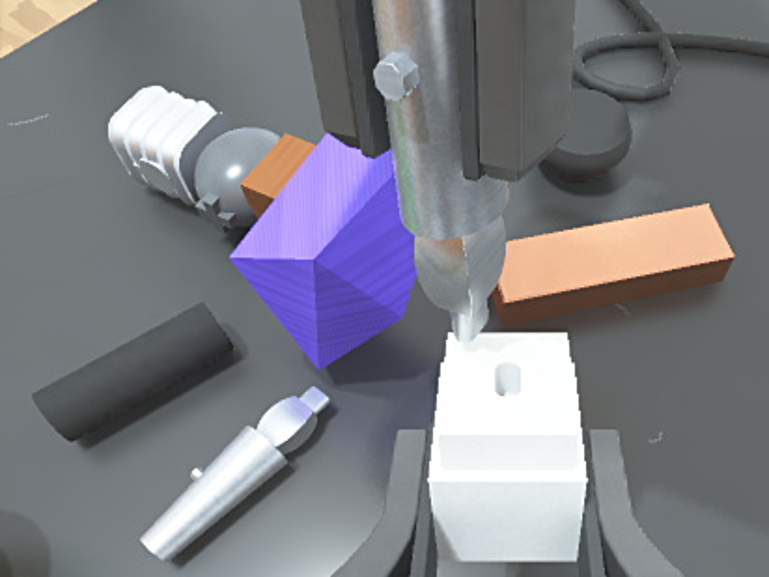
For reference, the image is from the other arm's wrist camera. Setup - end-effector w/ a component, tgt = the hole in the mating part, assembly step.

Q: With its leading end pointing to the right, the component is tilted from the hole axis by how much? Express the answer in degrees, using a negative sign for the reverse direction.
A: 4
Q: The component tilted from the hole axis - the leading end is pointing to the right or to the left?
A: right
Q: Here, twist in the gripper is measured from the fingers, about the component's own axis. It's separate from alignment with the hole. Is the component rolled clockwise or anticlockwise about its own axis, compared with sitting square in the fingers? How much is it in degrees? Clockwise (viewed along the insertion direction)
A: 0 deg
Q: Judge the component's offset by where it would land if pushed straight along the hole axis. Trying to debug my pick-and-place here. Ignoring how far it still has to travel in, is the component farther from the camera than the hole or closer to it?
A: Farther
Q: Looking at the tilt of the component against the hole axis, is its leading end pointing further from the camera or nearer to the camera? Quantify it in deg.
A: 7 deg further
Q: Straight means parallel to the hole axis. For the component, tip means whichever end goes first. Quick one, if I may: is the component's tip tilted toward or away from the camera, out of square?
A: Away
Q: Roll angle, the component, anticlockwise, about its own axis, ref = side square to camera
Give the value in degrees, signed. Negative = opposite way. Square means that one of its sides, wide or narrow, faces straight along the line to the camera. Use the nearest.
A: -34
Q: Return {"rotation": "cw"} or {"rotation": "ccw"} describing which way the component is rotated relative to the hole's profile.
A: {"rotation": "cw"}
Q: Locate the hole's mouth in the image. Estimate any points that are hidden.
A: (507, 379)
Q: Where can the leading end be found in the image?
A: (471, 327)
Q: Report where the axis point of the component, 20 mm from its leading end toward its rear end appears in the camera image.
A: (453, 194)
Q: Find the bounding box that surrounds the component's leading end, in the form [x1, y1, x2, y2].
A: [454, 312, 488, 344]
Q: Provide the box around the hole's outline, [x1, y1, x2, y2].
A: [493, 362, 521, 397]
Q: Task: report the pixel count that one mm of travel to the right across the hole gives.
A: 7.7
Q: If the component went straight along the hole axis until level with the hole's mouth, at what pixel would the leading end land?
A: (472, 344)
